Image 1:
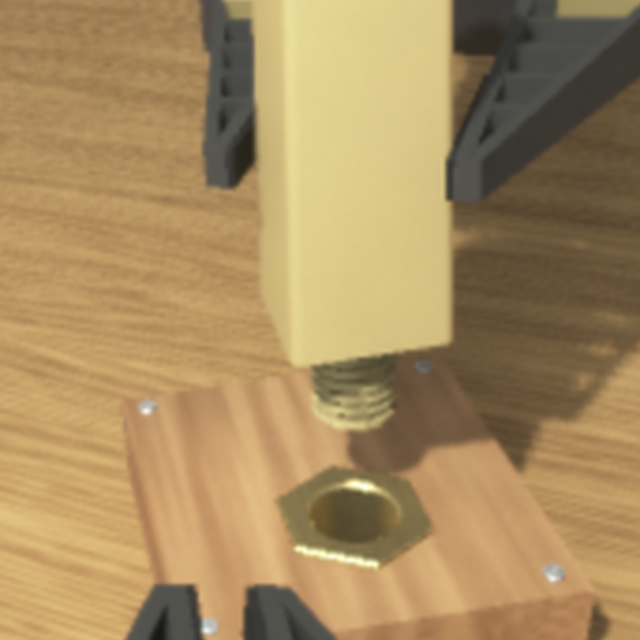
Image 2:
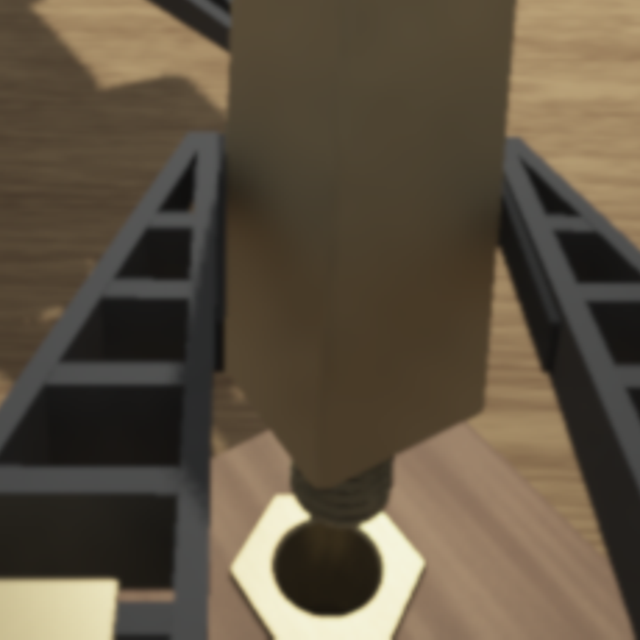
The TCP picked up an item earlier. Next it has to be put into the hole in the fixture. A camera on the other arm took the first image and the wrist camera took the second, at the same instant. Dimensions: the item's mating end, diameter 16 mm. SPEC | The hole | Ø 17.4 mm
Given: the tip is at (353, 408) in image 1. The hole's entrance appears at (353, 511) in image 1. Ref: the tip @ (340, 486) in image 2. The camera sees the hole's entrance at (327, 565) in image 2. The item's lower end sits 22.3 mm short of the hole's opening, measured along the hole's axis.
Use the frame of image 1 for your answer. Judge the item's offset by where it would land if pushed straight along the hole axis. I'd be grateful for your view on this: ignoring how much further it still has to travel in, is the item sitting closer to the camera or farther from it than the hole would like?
farther
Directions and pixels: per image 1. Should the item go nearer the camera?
Yes
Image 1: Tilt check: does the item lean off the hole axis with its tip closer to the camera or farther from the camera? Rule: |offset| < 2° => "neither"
neither
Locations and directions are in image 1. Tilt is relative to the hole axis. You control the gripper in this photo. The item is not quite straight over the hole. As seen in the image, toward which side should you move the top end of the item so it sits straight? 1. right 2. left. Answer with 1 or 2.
1
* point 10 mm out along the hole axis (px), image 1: (354, 472)
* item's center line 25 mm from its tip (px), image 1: (352, 296)
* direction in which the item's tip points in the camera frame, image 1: [0.12, 0.83, 0.55]
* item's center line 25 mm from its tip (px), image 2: (348, 358)
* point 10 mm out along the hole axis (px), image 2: (327, 521)
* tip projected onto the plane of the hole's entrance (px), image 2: (338, 588)
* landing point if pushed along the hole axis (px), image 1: (351, 497)
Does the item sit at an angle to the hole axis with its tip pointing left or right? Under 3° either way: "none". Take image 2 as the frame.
none
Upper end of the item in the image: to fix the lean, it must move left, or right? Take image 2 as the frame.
left
